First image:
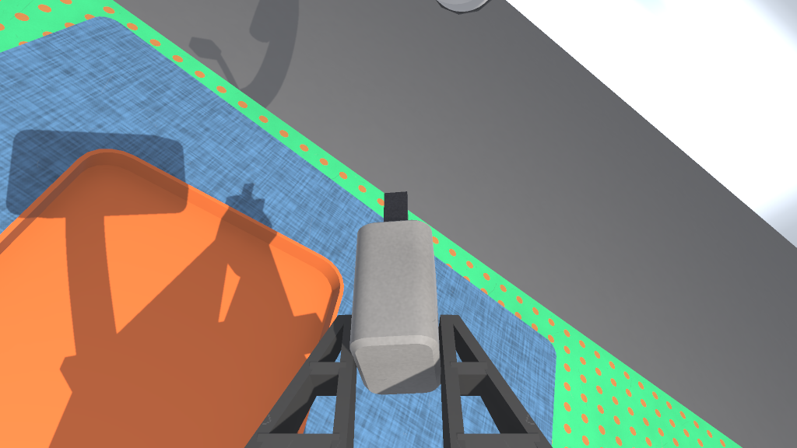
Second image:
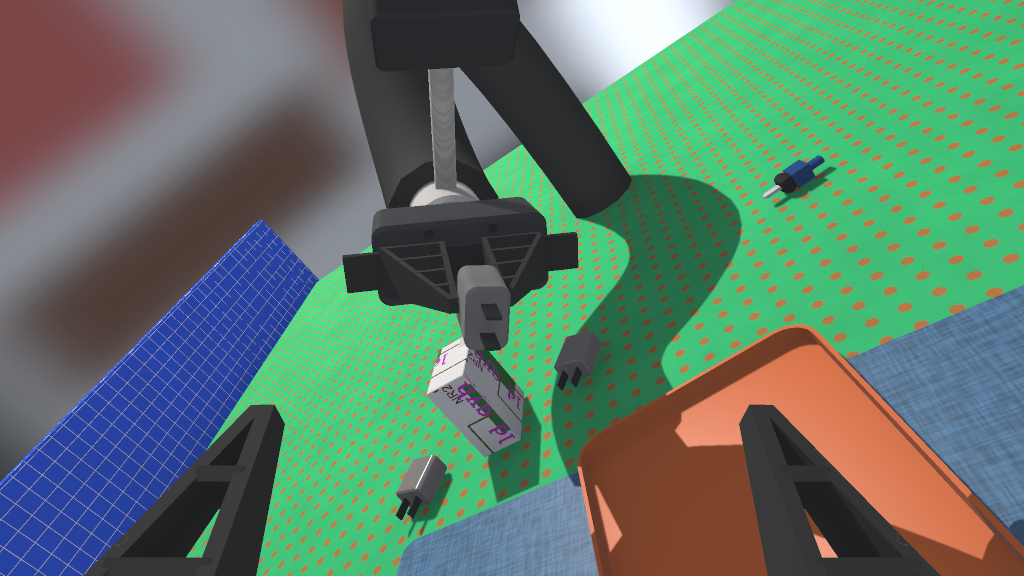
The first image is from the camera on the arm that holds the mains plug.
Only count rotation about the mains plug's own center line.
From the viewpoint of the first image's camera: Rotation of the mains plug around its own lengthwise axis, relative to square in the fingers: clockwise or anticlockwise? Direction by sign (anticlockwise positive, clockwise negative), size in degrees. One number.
+6
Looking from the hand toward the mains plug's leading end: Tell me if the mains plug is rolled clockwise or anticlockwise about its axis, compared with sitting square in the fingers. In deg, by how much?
6° anticlockwise
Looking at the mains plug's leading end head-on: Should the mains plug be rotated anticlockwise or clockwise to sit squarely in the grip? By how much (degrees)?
6° anticlockwise
